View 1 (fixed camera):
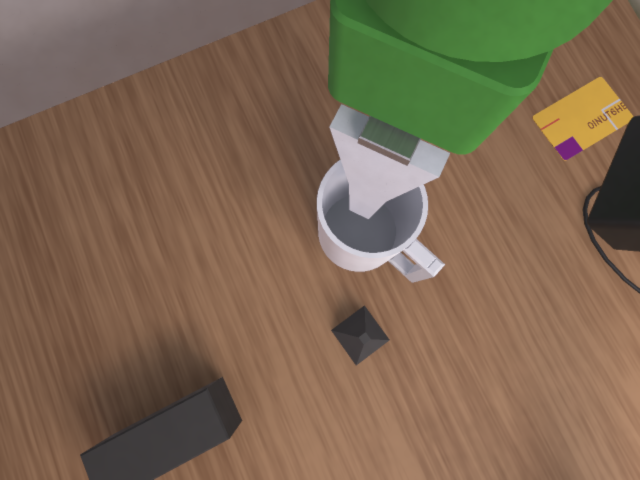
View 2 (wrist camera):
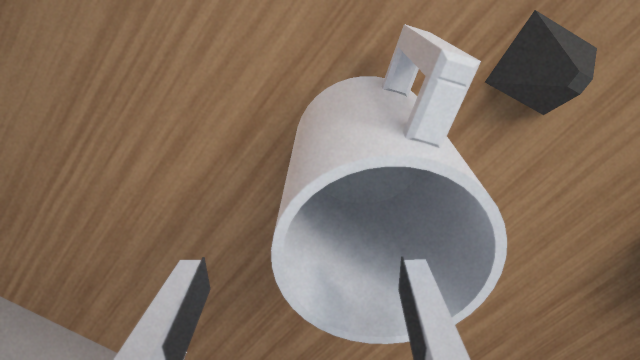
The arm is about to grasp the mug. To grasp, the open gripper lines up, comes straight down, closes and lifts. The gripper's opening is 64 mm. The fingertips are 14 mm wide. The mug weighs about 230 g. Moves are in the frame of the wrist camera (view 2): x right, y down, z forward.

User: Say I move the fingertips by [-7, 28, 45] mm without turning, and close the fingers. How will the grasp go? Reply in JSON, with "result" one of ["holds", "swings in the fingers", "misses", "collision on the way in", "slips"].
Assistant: {"result": "misses"}

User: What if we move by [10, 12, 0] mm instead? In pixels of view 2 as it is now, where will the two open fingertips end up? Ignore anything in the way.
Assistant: [236, 308] and [428, 308]

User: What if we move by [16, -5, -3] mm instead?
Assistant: [254, 261] and [451, 261]
